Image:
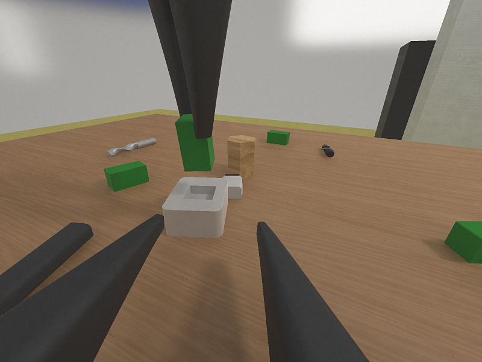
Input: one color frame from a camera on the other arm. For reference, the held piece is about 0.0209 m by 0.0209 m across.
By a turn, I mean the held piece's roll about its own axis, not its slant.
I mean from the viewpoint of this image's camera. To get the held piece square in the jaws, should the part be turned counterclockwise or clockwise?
counterclockwise
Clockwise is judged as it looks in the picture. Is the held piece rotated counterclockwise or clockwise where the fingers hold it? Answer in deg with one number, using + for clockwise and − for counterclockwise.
30
